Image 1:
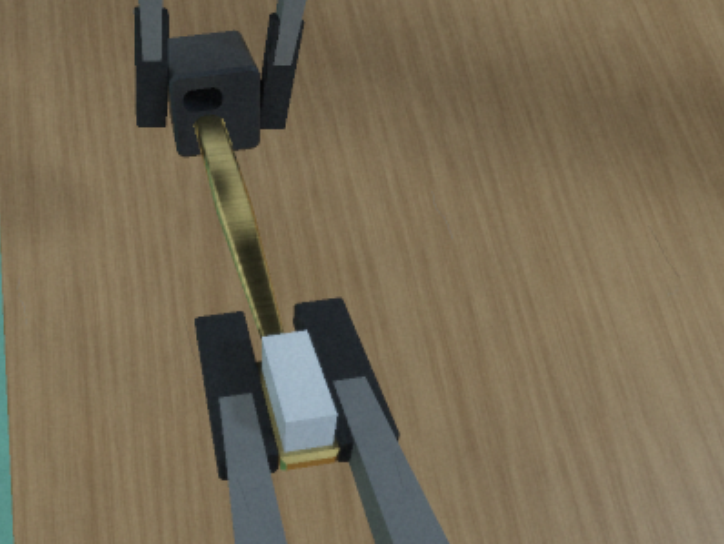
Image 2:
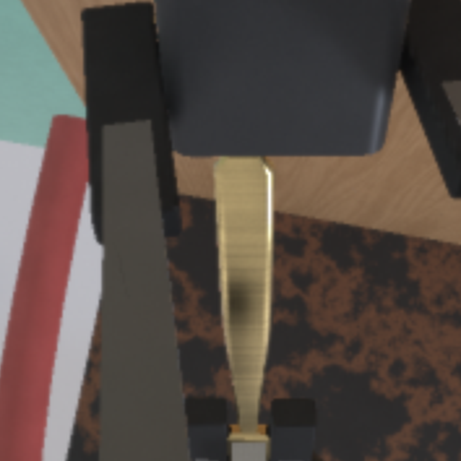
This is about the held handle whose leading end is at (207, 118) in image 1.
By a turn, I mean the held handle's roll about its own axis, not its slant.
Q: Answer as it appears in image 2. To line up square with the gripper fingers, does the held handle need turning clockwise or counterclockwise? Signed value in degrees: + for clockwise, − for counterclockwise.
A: 0
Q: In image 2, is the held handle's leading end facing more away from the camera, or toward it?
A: toward
